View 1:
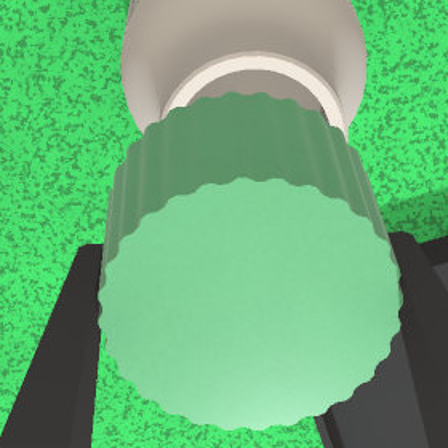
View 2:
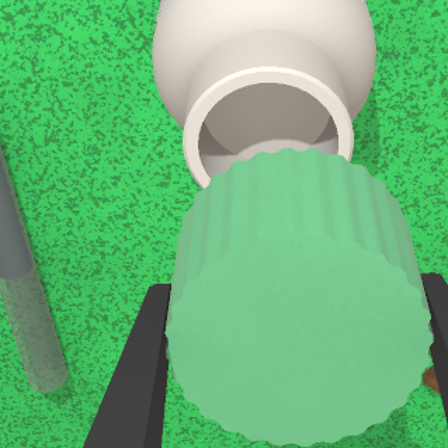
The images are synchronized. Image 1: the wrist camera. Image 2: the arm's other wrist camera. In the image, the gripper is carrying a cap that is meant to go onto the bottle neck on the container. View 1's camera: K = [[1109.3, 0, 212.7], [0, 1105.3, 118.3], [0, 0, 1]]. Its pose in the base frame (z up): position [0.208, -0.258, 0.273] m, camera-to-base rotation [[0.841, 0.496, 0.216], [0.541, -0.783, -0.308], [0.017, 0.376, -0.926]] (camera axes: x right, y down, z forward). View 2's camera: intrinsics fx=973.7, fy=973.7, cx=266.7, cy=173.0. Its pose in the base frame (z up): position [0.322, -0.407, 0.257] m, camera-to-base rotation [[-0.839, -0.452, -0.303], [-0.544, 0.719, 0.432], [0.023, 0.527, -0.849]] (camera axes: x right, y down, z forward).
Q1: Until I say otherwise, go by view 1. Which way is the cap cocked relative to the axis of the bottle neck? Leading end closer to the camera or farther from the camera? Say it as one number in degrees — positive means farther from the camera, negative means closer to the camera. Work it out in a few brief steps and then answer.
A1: If it were straight, the cap would be seen about 27° from end-on
It's seen about 30° from end-on
Its back end leans 30 - 27 = 3° farther from the camera, so its leading end points closer to the camera
=> -3
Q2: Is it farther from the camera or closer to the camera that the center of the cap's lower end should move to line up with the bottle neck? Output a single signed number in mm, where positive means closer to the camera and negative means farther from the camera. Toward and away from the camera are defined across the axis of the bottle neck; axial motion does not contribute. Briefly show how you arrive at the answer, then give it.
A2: View 1: leading end at (240,211), bottle neck at (253,142)
View 2: leading end at (293,250), bottle neck at (268,145)
Let g be the gap along the axis, d the offset away from view 1's camera, and s the offset to the right in view 1
s ≈ -3.6 mm
In view 1 it looks 10.7 mm out along the axis: 0.4 g + 0.92 d + 0.02 s = 10.7
In view 2 it looks 19.4 mm out along the axis: 0.5 g - 0.86 d + 0.05 s = 19.4
Solving: g = 33.9 mm, d = -3.0 mm
=> -3.0
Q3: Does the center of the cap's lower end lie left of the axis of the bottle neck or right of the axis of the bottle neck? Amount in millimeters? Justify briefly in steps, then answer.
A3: Leading end at (240,211), bottle neck at (253,142)
Gap along the axis ≈ 33.9 mm
Pushed straight on, it lands at (233,130)
Its miss has a component of 18.8 px left
Scale that way ≈ 5.27 px/mm
Offset = 18.8 / 5.27 = 3.6 mm
=> left, 3.6 mm
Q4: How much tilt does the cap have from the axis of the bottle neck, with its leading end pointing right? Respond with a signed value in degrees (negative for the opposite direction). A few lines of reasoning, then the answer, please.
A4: Leading end at (240,211)
20 mm back along its center line: (247,280)
If it were straight, that would be at (245,273)
The difference has a component of 1.5 px right
At about 6.92 px/mm, that's 1.5 / 6.92 = 0.2 mm
Its back end leans asin(0.2 / 20) = 1° that way, so its leading end points left
=> -1
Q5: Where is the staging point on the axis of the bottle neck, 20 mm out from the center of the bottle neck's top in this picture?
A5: (259,188)
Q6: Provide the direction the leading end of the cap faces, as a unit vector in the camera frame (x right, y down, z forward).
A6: [-0.03, -0.43, 0.90]
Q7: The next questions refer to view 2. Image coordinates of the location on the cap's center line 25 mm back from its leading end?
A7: (298,336)
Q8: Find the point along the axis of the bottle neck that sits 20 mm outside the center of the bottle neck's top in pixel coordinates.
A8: (270,197)
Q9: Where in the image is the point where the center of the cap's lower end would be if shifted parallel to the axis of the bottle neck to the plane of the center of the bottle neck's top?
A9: (286,156)
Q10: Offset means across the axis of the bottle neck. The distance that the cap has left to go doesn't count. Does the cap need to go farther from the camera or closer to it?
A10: Closer to the camera, by 2.8 mm.
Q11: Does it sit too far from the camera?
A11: Yes.
